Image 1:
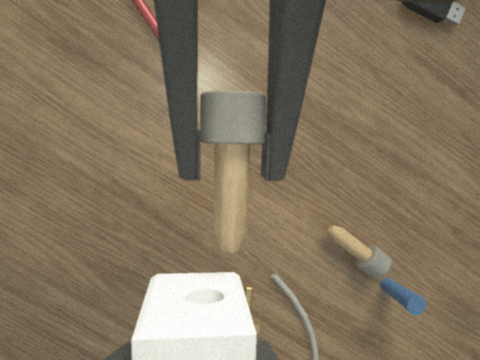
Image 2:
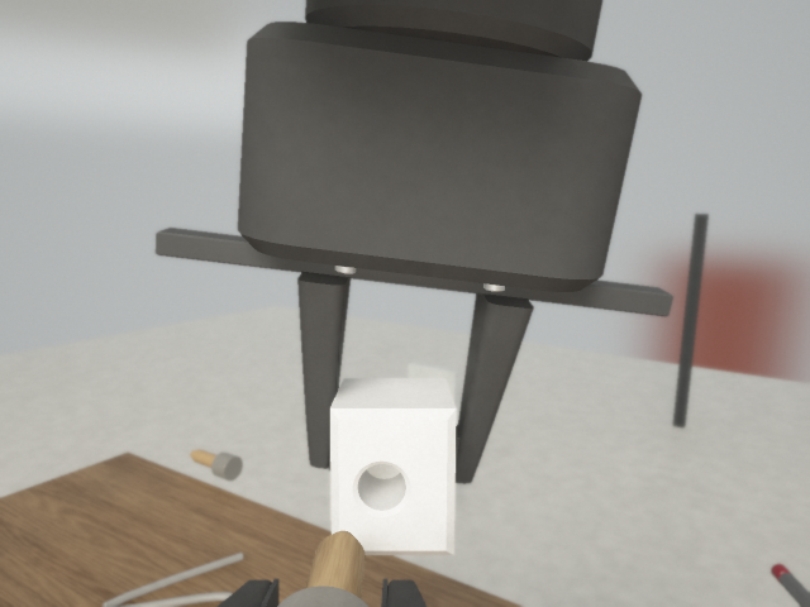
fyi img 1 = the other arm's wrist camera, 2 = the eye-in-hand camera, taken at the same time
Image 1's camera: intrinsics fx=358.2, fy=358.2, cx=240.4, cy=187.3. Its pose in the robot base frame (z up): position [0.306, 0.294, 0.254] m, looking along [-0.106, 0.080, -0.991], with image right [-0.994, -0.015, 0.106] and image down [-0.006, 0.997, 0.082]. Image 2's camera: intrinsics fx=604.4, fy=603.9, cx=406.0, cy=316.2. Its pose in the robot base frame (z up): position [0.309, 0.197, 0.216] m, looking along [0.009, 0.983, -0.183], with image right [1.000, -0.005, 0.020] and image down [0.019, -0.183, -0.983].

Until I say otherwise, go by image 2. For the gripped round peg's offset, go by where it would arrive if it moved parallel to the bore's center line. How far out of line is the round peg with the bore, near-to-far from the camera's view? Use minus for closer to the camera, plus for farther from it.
+9.2 mm
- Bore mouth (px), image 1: x=204, y=293
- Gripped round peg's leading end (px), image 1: x=230, y=248
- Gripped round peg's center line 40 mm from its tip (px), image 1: x=232, y=123
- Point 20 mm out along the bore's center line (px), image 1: x=205, y=229
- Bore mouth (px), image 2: x=381, y=489
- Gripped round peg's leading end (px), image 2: x=343, y=543
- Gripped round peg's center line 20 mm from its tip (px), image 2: x=333, y=592
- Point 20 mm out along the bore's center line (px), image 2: x=378, y=526
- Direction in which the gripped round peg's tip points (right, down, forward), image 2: [-0.01, -0.11, 0.99]
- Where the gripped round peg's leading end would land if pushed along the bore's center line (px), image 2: x=347, y=521
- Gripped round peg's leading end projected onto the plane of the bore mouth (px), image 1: x=229, y=281

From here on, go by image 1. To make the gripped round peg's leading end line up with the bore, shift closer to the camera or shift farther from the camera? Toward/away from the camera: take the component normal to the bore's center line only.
Closer
